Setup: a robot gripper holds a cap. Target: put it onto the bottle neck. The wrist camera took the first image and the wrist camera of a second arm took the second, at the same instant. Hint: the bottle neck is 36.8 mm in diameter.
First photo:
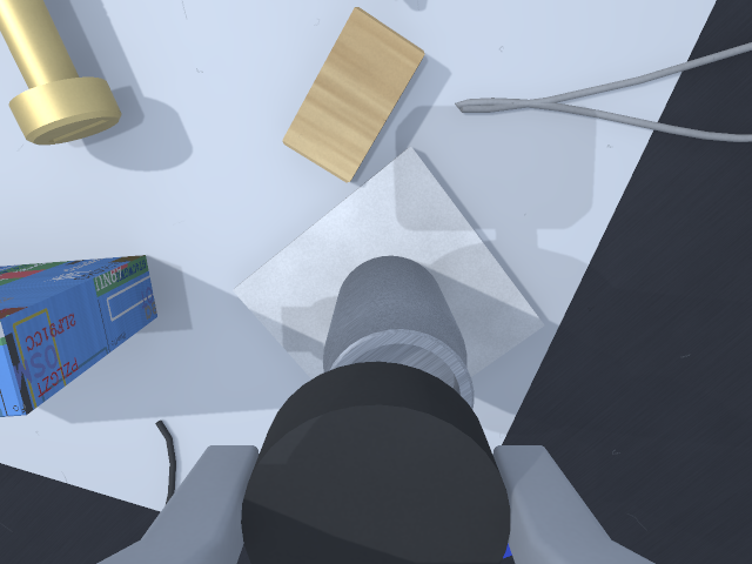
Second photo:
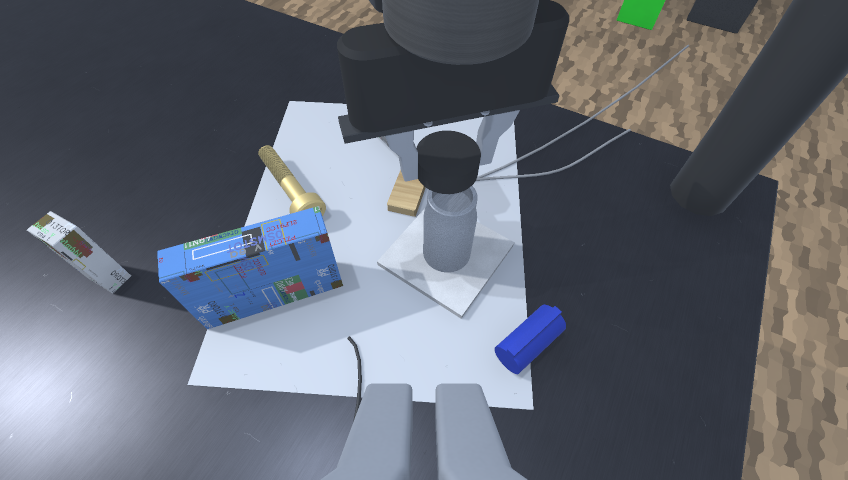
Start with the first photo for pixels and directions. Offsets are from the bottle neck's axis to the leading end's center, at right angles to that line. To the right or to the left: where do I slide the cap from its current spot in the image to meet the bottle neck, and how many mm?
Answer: To the right, 5.4 mm
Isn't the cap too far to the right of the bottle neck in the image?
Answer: No
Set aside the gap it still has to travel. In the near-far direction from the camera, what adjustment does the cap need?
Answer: Move it farther from the camera.
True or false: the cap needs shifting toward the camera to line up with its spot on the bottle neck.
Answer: False
